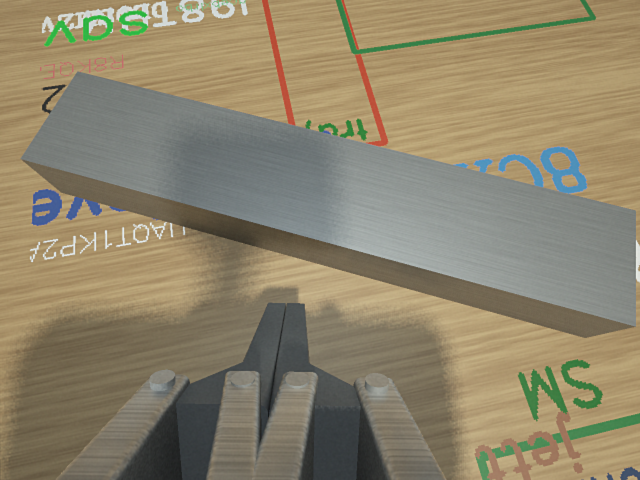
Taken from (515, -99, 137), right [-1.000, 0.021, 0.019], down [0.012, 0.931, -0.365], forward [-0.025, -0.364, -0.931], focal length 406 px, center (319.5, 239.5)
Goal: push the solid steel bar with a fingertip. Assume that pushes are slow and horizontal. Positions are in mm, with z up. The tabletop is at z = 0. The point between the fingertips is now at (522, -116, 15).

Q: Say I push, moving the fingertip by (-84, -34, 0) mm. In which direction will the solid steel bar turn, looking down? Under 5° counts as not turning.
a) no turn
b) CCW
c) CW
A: b

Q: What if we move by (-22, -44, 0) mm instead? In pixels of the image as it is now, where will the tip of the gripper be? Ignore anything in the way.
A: (352, 204)

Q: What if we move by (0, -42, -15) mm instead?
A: (289, 228)
